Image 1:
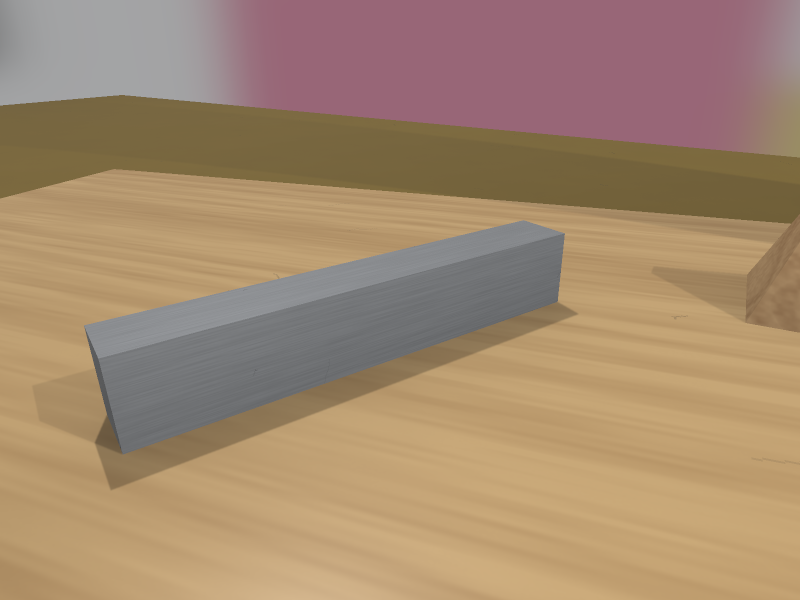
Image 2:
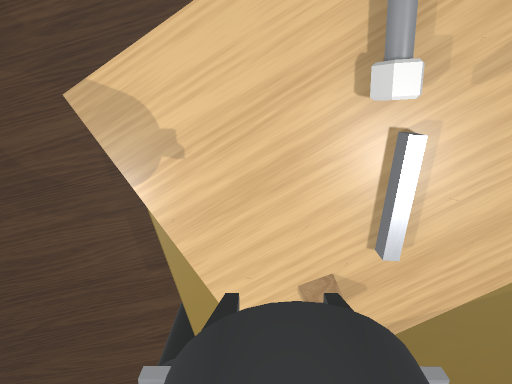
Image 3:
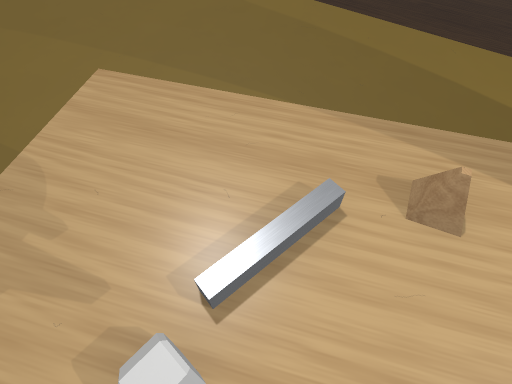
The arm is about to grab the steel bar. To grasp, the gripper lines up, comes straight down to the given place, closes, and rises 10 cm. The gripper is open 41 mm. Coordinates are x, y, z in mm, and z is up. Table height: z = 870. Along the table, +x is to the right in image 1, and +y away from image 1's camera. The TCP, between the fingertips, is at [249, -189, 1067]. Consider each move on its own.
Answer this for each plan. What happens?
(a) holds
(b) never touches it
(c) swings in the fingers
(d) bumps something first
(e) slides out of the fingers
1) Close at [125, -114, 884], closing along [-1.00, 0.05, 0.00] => e
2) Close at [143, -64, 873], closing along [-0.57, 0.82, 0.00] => d
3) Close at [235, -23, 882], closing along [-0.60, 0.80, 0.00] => b
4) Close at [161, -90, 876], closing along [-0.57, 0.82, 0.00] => a
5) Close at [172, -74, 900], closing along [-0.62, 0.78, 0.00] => b
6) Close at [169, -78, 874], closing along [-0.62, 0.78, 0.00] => a
